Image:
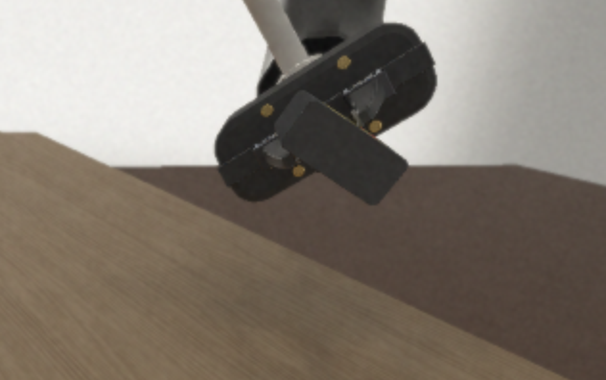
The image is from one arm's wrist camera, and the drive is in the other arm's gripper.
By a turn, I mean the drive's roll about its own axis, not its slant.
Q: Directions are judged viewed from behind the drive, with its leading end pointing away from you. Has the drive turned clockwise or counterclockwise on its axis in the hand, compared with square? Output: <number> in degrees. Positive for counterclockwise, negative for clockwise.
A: -25.4
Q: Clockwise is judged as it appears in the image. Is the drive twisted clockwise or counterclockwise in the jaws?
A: counterclockwise
